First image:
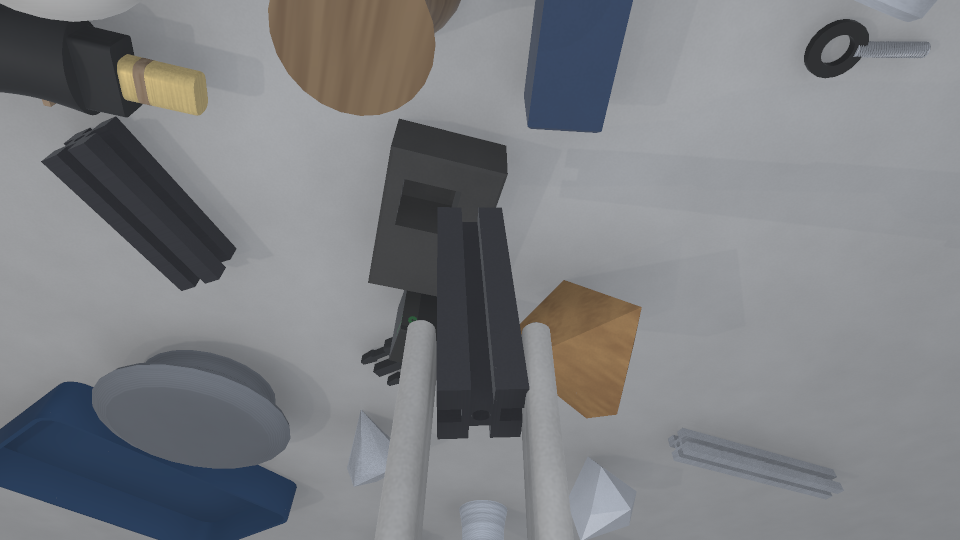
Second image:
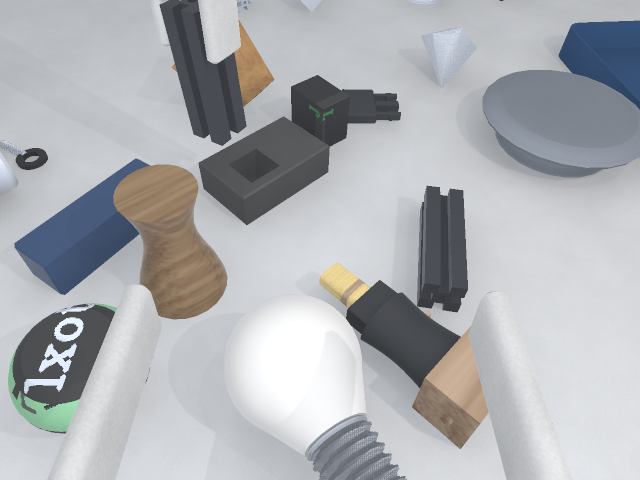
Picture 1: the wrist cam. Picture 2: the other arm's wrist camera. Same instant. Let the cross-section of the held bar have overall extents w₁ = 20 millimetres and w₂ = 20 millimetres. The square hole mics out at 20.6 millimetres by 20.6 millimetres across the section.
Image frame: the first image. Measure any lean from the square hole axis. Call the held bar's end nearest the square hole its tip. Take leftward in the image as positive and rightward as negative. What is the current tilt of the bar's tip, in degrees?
4°
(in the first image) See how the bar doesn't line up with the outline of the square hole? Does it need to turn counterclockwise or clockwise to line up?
clockwise
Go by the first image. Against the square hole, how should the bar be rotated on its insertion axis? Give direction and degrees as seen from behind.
Clockwise 12°
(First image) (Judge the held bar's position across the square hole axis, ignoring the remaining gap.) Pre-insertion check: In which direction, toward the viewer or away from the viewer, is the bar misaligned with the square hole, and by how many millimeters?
Toward the viewer, 8.0 mm
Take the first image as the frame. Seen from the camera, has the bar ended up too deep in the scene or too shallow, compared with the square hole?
Too shallow
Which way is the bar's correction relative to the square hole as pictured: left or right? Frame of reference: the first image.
Left
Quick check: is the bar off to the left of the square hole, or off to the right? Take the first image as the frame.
It's off to the right.
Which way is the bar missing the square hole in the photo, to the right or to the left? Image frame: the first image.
It's missing it to the right.
